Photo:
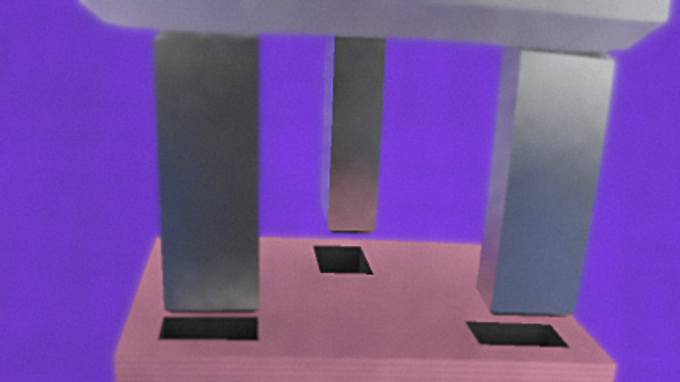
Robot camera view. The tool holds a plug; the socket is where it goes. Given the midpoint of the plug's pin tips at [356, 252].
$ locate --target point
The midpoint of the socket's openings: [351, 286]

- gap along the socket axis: 2.9 mm
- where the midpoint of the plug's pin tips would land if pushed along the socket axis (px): [354, 286]
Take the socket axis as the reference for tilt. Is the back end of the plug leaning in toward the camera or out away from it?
toward
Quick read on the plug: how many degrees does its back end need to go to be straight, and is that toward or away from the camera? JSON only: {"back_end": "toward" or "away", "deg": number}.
{"back_end": "away", "deg": 6}
